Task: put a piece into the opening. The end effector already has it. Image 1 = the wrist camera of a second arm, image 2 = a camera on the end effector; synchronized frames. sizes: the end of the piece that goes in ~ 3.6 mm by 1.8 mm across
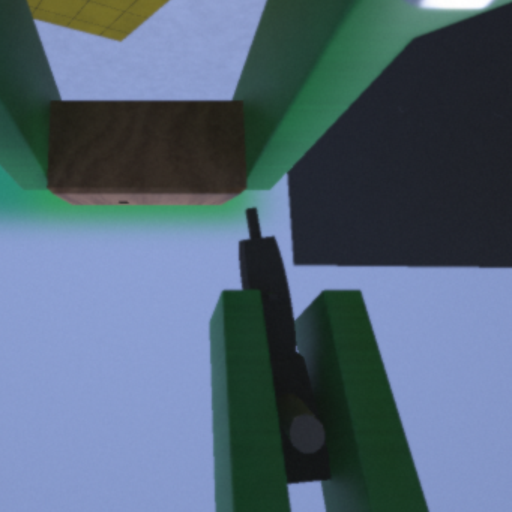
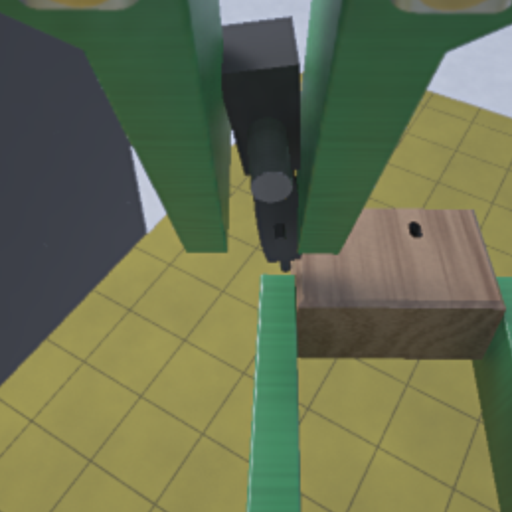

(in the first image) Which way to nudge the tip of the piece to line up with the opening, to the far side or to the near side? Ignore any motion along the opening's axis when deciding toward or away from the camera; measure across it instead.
far side

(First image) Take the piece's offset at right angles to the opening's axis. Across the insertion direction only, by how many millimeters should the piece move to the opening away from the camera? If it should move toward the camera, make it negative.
+7.9 mm

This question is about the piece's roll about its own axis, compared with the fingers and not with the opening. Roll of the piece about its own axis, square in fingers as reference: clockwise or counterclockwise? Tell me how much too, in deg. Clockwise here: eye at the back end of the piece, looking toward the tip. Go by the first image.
Can't tell exactly from this view: probably between 9° clockwise and 21° counterclockwise. A closer look or another angle would help.

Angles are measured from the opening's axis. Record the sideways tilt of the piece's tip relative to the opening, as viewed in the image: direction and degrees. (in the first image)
Left, 7°

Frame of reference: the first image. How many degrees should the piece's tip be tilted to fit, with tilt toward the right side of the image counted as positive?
7°

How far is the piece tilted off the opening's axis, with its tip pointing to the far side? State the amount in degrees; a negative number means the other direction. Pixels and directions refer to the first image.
1

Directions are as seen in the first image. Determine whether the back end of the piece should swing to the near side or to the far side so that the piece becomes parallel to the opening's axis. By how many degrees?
far side, 1°

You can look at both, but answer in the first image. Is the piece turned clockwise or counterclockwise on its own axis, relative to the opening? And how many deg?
Hard to tell from this view: probably between 7° clockwise and 22° counterclockwise. I'd look again from closer, or from another side.

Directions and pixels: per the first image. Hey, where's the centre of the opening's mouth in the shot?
[123, 202]

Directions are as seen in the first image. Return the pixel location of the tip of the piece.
[250, 208]

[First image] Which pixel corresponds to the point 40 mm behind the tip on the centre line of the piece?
[293, 462]

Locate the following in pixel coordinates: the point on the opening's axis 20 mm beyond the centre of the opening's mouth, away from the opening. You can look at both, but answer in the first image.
[122, 308]

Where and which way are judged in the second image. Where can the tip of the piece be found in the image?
[285, 264]

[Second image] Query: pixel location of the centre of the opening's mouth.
[415, 229]

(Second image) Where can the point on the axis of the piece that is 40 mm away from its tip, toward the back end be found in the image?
[256, 49]

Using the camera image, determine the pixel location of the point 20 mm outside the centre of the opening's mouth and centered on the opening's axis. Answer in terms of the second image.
[439, 140]

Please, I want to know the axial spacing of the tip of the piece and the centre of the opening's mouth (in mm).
2.0 mm

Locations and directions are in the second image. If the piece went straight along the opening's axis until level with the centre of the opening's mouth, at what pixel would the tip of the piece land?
[285, 272]

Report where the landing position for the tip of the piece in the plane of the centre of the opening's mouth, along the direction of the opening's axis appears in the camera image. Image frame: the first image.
[250, 197]

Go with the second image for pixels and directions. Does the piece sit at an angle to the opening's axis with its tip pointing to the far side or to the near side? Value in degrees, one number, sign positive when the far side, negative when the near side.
3

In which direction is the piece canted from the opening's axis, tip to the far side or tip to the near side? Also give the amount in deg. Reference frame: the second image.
far side, 3°
